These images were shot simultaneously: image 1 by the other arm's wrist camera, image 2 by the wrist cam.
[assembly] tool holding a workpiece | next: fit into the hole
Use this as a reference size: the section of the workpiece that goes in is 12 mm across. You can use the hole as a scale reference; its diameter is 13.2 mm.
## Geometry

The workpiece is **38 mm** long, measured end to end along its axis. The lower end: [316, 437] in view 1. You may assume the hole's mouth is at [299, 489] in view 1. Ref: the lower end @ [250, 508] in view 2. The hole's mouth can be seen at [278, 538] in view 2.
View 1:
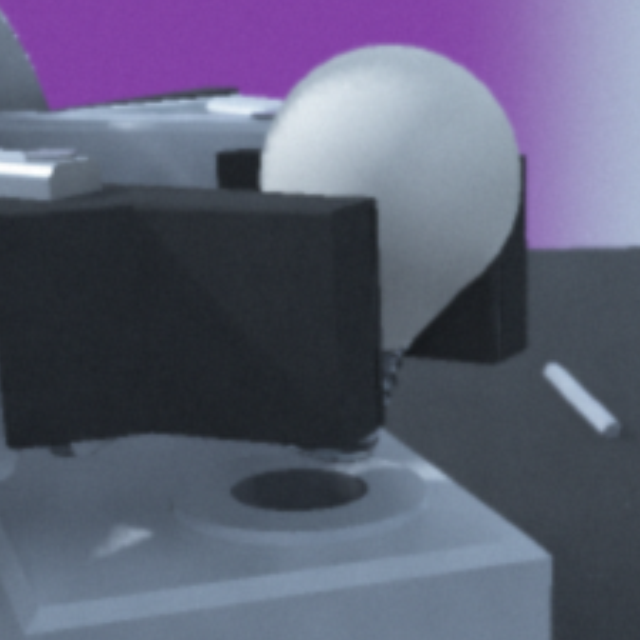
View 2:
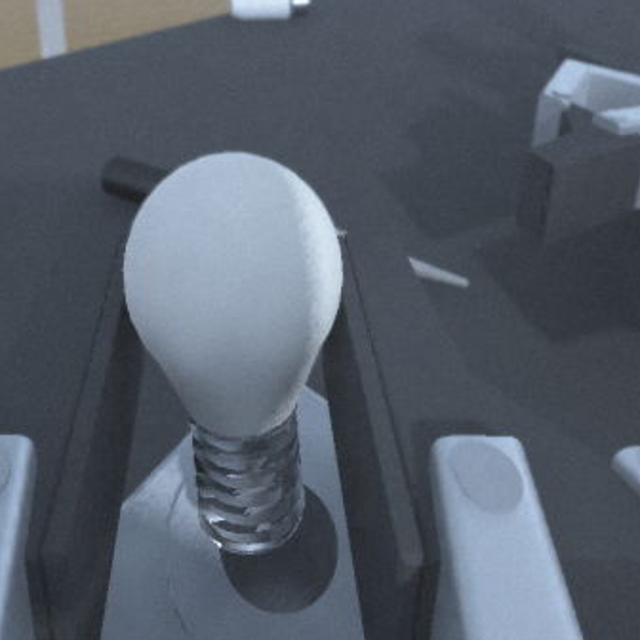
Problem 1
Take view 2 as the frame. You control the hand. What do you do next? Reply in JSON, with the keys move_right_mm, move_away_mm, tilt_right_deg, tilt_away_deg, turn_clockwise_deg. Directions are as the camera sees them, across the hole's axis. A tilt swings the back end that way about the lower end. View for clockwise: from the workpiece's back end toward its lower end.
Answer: {"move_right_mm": 3.0, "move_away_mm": 0.0, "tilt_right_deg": 4, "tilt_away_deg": -17, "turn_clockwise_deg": 0}
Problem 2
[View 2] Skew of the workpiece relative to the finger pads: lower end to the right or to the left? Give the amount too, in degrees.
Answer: right, 4.3 degrees
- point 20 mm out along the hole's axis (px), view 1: [295, 282]
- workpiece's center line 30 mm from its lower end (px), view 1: [402, 140]
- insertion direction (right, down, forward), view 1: [-0.01, 0.97, 0.24]
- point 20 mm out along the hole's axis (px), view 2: [278, 396]
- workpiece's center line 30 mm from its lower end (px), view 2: [230, 231]
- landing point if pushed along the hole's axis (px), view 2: [251, 537]
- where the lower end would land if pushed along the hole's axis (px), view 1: [317, 480]
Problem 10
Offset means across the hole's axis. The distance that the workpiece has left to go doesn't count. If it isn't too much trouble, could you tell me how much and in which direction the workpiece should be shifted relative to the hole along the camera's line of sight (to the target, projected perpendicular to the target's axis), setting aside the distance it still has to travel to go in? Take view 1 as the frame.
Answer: 2.5 mm toward the camera
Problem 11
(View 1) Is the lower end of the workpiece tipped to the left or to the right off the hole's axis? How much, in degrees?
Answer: left, 15.9 degrees
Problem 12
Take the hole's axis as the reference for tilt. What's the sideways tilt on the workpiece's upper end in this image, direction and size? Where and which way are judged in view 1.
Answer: Right, 15.9°
